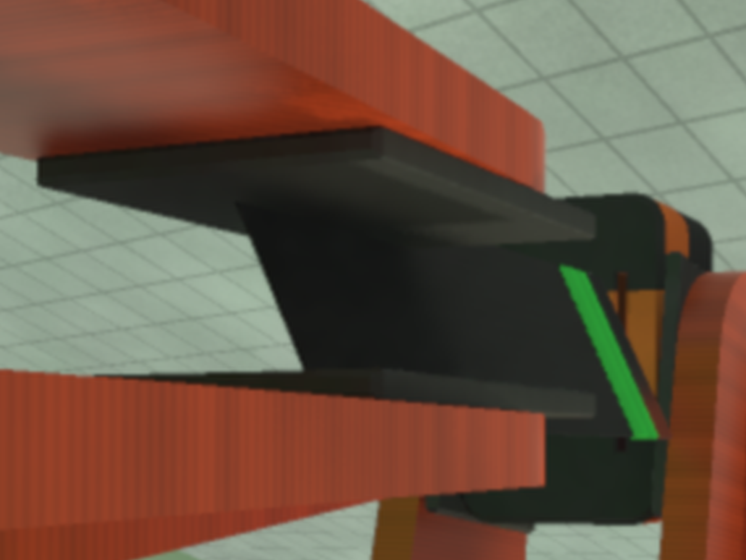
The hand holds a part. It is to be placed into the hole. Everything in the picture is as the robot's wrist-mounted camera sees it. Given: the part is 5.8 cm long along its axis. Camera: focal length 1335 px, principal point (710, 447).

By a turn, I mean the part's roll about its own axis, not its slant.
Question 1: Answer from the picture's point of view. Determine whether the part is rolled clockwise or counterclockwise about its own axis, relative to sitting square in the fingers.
counterclockwise
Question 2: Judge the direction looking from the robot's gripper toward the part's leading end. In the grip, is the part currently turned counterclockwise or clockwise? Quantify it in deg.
counterclockwise, 25.8°
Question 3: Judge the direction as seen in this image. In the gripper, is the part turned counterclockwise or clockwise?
counterclockwise
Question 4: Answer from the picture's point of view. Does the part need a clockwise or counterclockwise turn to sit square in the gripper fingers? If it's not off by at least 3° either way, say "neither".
clockwise
